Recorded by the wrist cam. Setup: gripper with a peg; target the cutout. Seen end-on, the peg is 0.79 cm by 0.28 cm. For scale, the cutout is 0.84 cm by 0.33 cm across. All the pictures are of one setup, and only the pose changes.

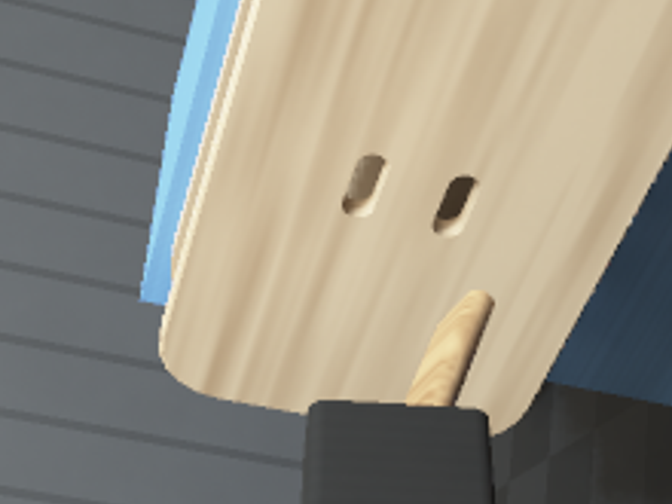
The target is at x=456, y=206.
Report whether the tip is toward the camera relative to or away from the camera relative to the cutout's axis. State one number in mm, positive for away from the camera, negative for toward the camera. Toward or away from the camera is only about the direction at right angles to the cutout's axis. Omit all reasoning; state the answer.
1.5
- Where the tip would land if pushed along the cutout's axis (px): x=458, y=217

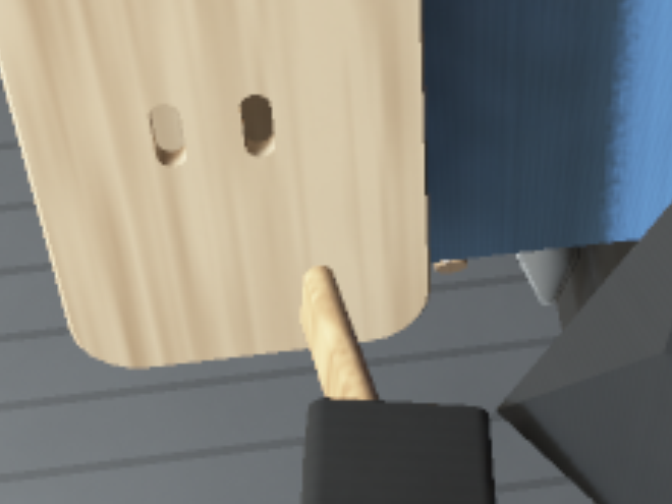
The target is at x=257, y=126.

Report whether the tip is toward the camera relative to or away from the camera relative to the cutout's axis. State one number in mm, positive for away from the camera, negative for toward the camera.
0.0
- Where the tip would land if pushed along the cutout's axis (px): x=295, y=122
